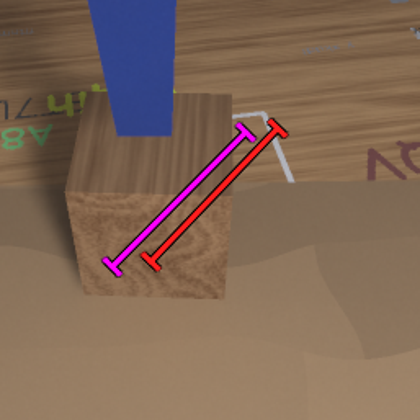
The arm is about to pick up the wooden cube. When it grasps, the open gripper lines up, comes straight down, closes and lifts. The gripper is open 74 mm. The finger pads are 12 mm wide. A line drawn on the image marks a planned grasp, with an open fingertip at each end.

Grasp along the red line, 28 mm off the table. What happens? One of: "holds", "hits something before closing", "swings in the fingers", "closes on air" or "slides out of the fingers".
slides out of the fingers
